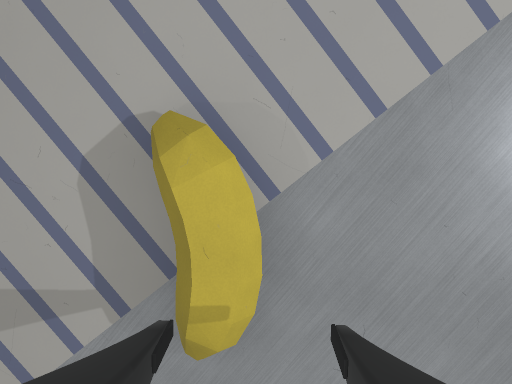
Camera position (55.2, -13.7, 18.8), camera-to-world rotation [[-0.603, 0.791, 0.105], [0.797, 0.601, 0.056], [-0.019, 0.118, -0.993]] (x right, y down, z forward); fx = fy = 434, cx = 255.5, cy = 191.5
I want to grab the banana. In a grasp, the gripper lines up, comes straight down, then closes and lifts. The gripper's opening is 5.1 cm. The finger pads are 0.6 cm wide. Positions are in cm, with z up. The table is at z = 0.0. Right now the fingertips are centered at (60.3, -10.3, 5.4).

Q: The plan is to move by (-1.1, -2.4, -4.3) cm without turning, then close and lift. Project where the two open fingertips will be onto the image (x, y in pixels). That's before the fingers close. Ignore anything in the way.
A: (164, 229) and (286, 232)

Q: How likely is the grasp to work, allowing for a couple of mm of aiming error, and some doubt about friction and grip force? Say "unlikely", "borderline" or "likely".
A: likely

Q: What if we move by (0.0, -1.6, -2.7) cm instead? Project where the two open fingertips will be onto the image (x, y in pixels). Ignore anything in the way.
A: (154, 273) and (287, 277)

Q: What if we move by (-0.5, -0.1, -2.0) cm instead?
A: (189, 291) and (327, 295)

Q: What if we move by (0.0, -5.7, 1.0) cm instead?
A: (11, 229) and (183, 233)

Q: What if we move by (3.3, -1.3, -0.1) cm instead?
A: (84, 379) and (237, 383)

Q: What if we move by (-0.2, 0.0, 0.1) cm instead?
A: (176, 323) and (335, 327)
